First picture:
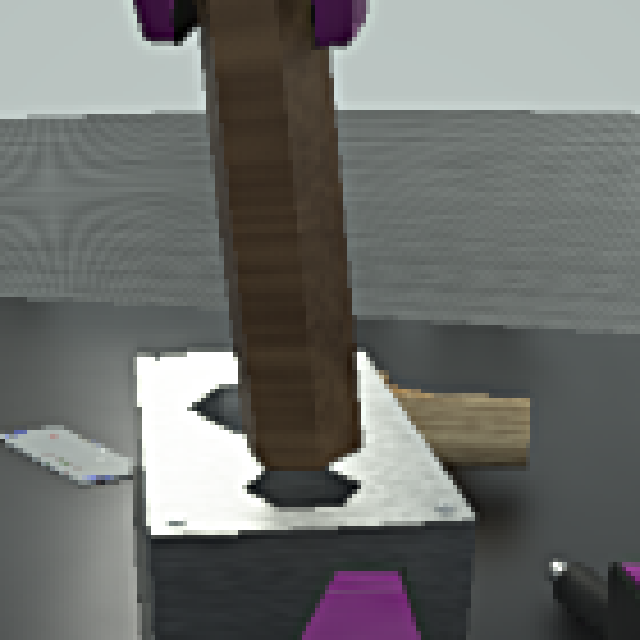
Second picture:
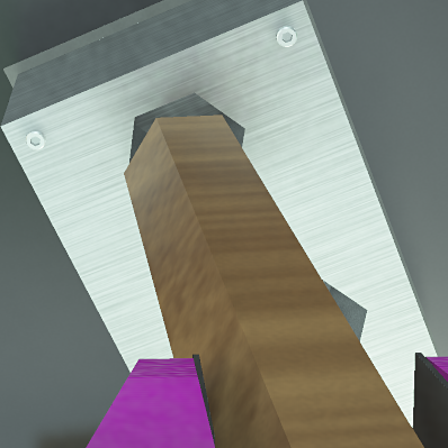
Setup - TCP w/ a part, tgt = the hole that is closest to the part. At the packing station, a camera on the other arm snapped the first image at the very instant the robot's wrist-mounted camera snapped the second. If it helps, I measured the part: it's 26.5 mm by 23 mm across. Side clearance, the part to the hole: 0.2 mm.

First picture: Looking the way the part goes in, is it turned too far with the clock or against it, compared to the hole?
With it
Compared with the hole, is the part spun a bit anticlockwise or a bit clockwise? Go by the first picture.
clockwise
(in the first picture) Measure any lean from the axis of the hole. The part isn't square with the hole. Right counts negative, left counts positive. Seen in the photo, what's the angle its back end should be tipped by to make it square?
-6.5°
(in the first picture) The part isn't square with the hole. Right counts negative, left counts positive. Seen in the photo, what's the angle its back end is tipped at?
6.5°
